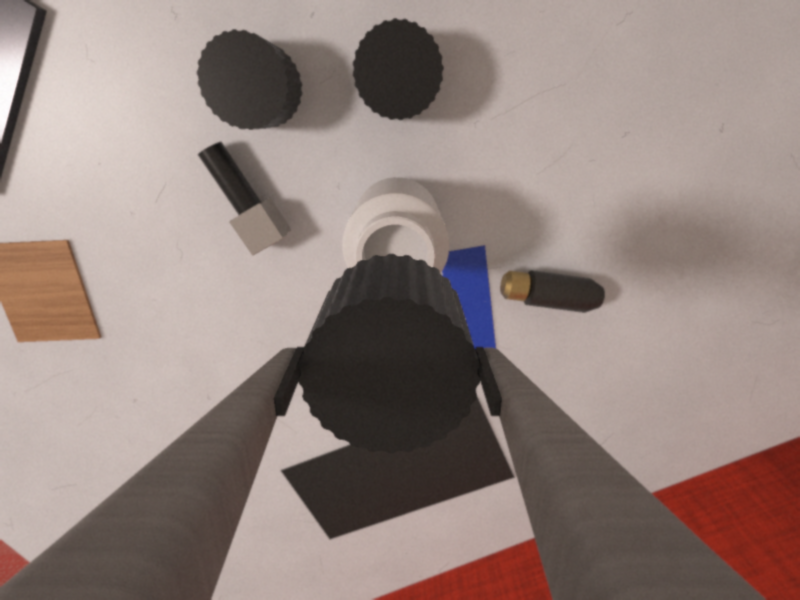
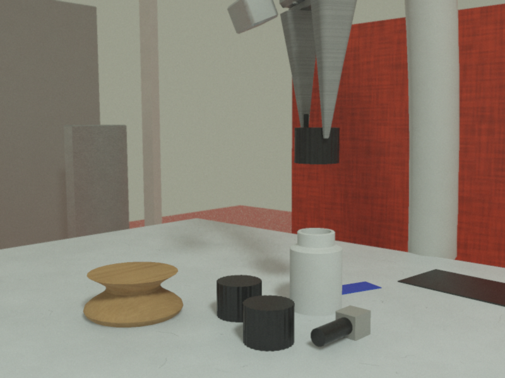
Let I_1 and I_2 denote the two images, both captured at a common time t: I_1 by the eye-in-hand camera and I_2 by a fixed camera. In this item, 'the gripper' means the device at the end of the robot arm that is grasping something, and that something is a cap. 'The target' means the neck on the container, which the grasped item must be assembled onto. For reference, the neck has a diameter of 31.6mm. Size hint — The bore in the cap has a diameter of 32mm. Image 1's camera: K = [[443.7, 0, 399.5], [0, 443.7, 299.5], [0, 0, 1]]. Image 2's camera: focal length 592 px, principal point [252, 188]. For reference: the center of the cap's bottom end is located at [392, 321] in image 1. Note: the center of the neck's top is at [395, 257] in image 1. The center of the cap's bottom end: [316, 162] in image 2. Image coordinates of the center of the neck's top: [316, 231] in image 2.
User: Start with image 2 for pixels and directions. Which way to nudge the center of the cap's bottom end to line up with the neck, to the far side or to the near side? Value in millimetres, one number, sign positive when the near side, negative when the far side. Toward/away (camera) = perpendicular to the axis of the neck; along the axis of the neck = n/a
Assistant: 0.0
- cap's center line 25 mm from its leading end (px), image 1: [389, 370]
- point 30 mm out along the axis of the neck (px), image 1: [394, 284]
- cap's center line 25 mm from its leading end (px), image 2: [317, 132]
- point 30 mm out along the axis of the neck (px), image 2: [316, 196]
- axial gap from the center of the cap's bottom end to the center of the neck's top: 58.0 mm
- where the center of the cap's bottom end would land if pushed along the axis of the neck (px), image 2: [316, 231]
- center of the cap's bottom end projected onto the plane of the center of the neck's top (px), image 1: [395, 257]
